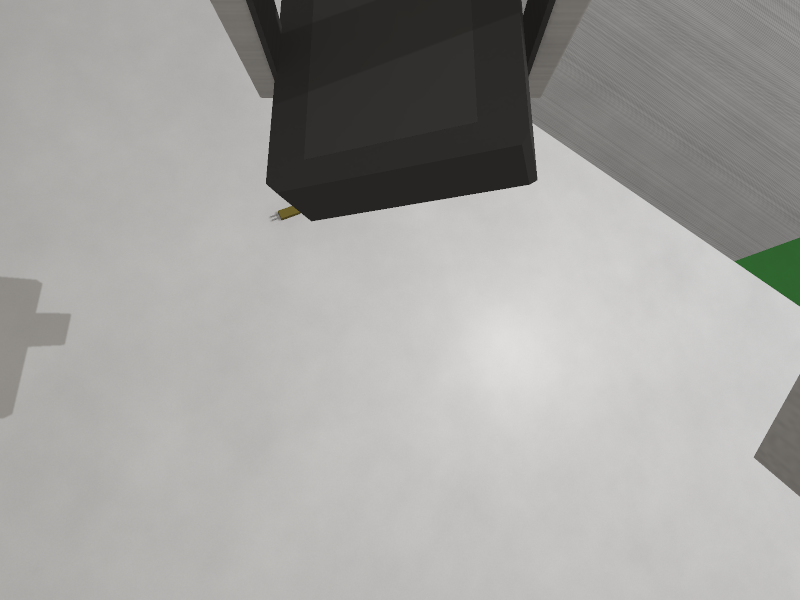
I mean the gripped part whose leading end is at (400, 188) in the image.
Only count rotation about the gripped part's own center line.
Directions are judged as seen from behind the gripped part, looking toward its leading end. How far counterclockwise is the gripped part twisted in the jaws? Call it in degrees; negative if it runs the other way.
-20

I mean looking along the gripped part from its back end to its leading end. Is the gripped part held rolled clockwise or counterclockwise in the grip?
Clockwise

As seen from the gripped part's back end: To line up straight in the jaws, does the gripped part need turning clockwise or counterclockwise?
Counterclockwise
